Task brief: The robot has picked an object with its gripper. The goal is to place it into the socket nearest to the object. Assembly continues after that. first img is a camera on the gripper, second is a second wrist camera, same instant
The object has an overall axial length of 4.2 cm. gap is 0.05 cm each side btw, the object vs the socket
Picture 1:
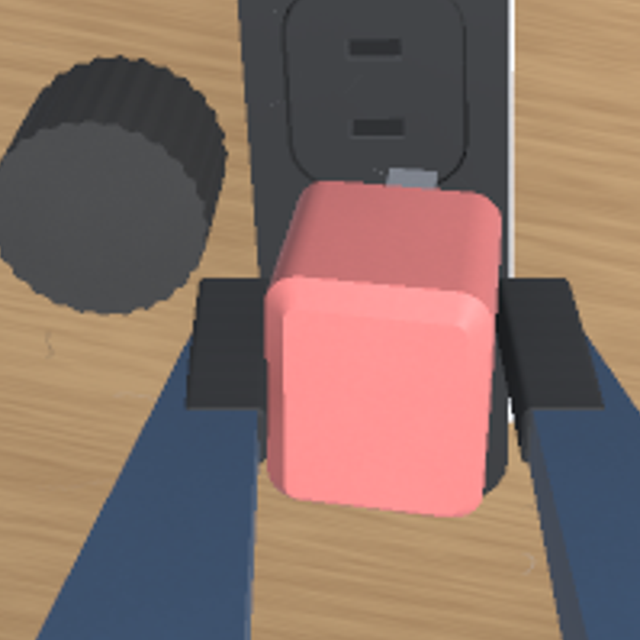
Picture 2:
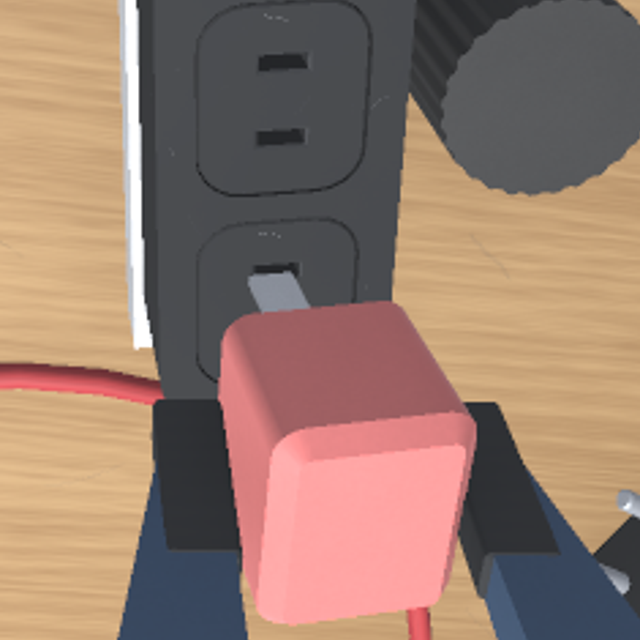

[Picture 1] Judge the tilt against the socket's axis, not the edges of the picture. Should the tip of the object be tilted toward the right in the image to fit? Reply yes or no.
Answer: no
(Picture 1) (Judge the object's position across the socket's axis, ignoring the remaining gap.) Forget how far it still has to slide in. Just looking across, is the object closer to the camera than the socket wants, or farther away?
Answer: farther away
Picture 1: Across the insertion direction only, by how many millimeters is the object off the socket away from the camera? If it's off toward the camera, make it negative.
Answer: +11 mm
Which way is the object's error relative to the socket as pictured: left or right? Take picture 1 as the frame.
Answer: Right
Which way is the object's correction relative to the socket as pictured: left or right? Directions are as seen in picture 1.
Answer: Left
